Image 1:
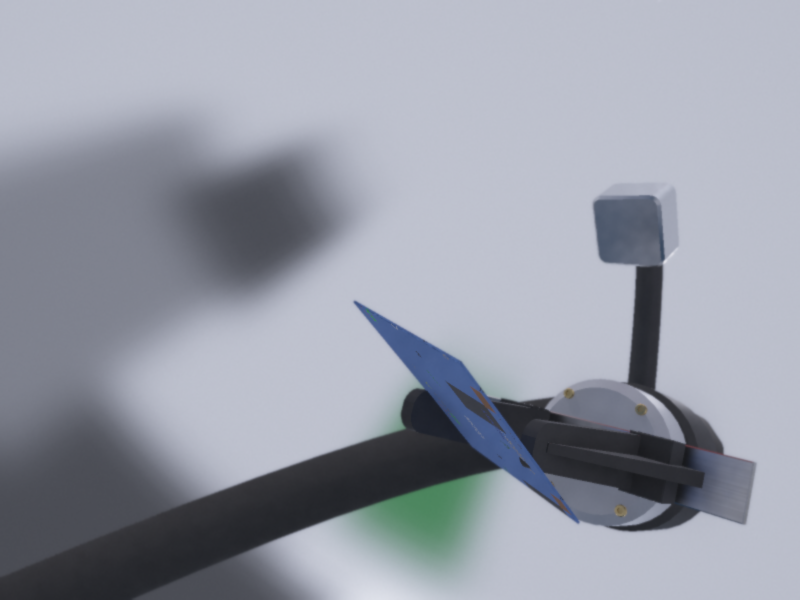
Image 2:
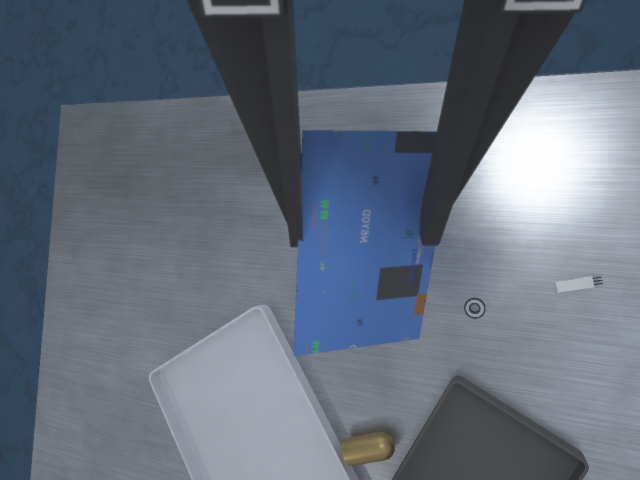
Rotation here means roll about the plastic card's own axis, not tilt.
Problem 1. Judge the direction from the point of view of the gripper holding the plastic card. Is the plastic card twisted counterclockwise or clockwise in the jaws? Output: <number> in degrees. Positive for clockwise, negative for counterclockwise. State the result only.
-17
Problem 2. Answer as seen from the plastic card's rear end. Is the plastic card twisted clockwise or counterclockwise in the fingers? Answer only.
Counterclockwise
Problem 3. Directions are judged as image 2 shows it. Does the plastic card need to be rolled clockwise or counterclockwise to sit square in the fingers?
Clockwise
